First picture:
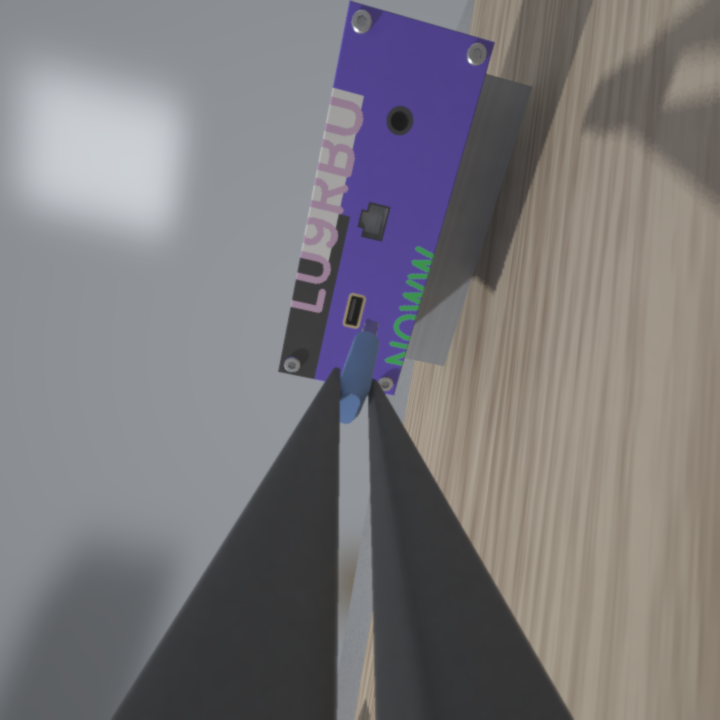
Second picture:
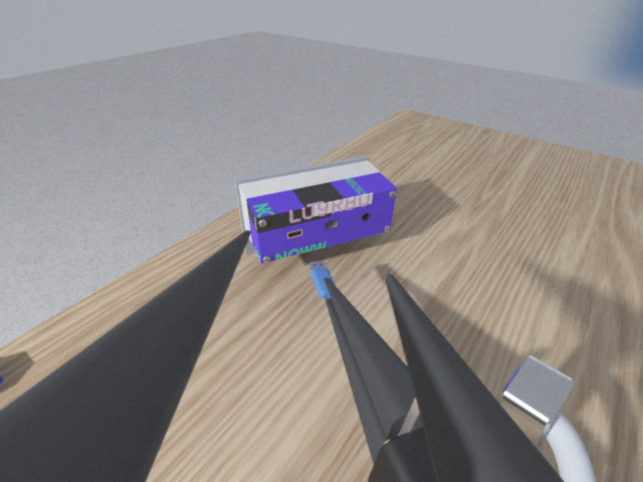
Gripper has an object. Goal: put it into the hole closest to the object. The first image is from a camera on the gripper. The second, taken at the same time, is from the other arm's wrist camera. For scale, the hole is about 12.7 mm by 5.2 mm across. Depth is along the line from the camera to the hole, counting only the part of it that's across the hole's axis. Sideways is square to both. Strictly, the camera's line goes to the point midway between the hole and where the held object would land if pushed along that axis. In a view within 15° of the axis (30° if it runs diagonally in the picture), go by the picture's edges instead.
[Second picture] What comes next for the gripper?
Tilt the object's back end 6° right and 10° farther from the camera, pivoting on its leading end. Roll it 6° counterclockwise, as seen from its back end. Move the object 2.8 mm left and 4.2 mm closer to the camera. Then guide it straight in.
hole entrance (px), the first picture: (354, 311)
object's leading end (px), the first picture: (367, 335)
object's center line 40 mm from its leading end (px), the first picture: (349, 401)
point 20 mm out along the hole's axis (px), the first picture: (355, 325)
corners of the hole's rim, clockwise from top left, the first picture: (351, 295), (363, 297), (356, 326), (344, 323)
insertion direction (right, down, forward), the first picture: [-0.02, -0.35, 0.94]
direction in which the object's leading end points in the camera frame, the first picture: [0.13, -0.46, 0.88]
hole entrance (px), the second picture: (294, 233)
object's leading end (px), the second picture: (316, 263)
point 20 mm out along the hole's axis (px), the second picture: (302, 246)
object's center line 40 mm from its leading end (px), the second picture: (328, 292)
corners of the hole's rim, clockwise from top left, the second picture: (288, 233), (301, 230), (301, 234), (288, 237)
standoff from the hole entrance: 42.3 mm
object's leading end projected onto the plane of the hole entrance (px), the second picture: (299, 235)
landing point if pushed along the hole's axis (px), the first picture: (363, 302)
